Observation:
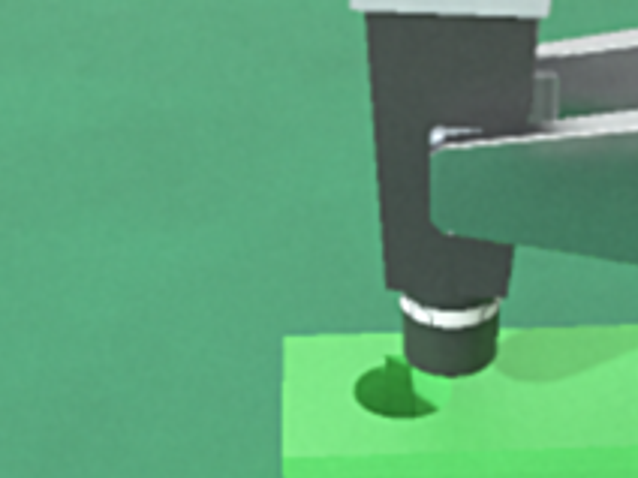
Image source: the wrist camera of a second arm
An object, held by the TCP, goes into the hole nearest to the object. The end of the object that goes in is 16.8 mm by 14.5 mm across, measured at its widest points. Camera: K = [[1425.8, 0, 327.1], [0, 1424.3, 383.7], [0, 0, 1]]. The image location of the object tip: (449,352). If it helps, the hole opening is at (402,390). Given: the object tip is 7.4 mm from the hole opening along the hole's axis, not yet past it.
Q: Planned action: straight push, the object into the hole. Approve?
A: No. Roll the object 12° counterclockwise, as seen from its back end. Shift the object 7.1 mm left and 0.5 mm farther from the camera. Then guide it straight in.

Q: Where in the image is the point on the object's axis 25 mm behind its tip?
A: (453,204)

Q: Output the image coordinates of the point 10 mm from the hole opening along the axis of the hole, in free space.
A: (402,335)

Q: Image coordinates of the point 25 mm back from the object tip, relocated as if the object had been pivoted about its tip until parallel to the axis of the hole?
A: (453,204)

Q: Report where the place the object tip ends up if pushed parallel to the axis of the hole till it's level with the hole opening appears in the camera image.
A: (448,392)

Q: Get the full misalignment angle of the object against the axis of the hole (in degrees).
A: 0
